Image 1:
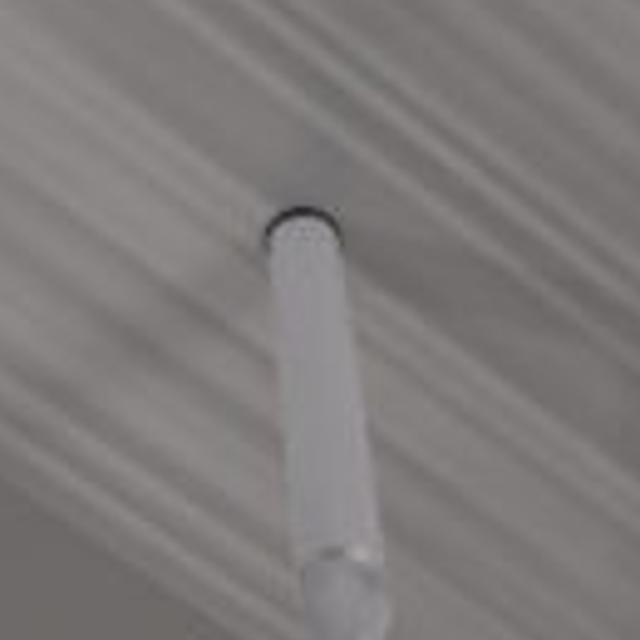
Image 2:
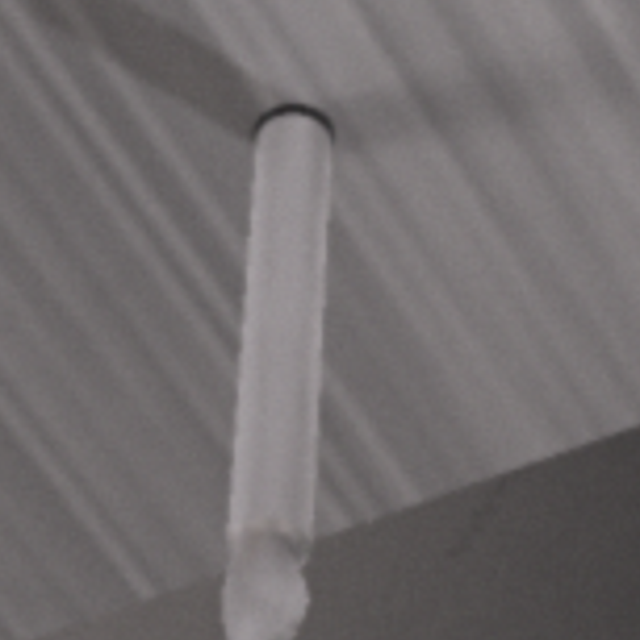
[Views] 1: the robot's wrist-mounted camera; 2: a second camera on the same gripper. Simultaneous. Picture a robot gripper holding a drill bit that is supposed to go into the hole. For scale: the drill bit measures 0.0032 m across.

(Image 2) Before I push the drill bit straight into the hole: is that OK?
Not yet. Tilt the drill bit's back end 3° right, pivoting on its leading end. Then guide it straight in.
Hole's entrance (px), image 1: (302, 241)
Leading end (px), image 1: (302, 243)
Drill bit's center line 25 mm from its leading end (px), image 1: (343, 589)
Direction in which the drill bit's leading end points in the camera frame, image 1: [-0.06, -0.48, 0.87]
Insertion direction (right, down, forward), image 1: [0.00, -0.48, 0.88]
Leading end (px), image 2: (294, 138)
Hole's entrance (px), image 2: (294, 134)
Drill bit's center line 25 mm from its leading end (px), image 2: (268, 556)
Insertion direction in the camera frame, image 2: [0.00, -0.56, 0.83]
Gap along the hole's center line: 0.2 mm
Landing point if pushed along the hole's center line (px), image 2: (294, 134)
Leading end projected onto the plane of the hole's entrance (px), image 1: (302, 241)
